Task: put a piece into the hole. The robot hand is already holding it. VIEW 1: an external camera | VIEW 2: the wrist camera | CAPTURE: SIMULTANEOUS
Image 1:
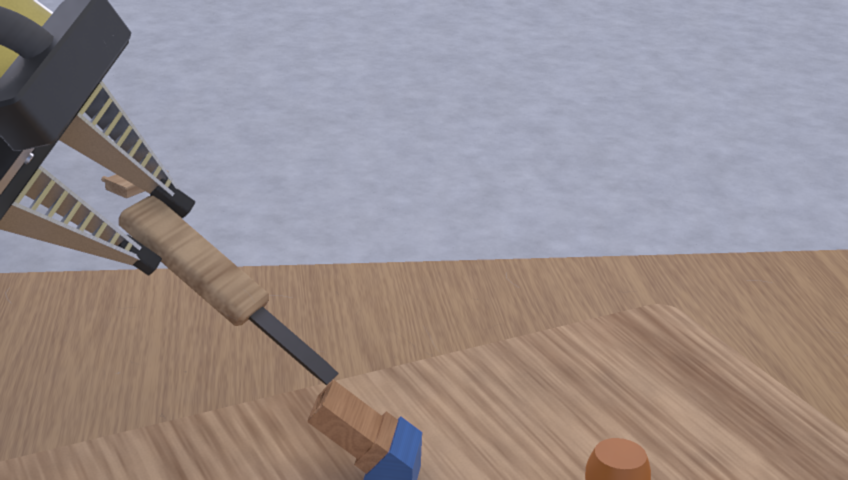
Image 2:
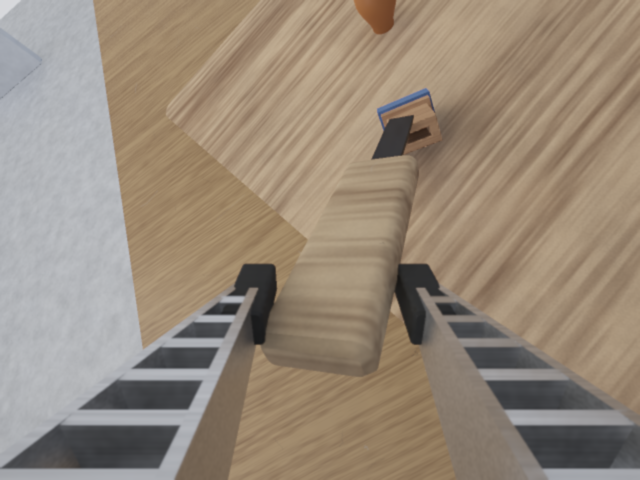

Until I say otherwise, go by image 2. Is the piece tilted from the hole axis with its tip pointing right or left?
right

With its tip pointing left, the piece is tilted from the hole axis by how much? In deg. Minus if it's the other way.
-11

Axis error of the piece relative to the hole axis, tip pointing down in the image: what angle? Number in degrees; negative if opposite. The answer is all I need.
-10

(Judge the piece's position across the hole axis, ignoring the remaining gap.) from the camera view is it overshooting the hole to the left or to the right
to the left

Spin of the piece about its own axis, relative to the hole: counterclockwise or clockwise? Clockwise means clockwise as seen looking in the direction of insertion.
clockwise

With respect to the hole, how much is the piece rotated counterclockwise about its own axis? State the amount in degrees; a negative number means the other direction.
-9

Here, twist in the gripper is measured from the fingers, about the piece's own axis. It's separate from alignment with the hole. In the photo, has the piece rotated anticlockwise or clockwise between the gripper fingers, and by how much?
It has rotated 17° anticlockwise between the fingers.

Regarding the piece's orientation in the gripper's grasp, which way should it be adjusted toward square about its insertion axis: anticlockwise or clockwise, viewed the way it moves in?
Clockwise

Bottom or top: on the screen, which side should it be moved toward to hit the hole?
bottom

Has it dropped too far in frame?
No
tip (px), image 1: (332, 379)
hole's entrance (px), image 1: (319, 400)
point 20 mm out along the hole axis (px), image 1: (282, 372)
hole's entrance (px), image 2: (416, 136)
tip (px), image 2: (401, 117)
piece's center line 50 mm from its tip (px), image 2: (379, 178)
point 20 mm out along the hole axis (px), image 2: (422, 149)
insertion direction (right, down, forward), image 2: [0.11, -0.51, 0.85]
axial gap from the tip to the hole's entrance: 1.4 mm
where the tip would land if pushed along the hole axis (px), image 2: (401, 117)
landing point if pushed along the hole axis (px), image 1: (335, 381)

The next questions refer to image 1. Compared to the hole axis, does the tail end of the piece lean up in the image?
yes

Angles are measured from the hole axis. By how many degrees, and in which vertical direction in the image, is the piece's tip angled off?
4° down

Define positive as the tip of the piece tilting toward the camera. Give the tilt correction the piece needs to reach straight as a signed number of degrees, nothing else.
-15
